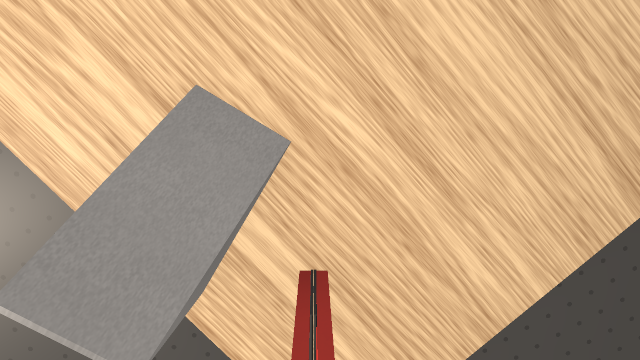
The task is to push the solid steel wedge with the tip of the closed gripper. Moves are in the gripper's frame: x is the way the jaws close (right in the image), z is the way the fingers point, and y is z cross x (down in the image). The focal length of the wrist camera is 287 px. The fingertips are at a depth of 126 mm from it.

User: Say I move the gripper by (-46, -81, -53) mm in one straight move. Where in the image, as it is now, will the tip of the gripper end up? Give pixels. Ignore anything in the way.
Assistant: (69, 89)

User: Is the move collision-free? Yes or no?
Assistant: Yes
